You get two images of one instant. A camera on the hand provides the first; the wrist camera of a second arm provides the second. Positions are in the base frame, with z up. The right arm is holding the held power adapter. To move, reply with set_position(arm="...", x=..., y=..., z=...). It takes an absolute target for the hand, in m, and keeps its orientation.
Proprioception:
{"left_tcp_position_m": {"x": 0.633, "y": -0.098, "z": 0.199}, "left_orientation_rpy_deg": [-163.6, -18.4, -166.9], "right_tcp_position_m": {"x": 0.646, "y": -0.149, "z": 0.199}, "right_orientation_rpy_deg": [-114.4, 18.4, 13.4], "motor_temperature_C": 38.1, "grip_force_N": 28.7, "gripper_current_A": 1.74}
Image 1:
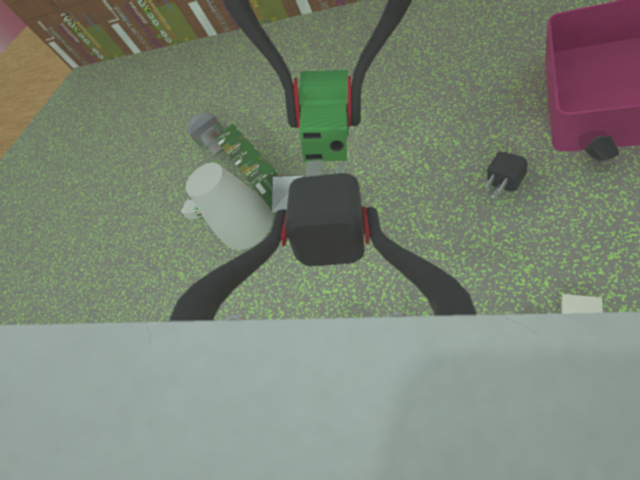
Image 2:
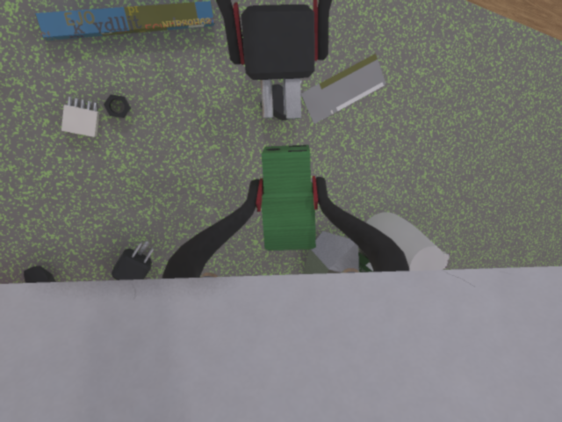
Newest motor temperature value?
38.1 C
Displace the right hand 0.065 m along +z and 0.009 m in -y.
set_position(arm="right", x=0.646, y=-0.158, z=0.264)
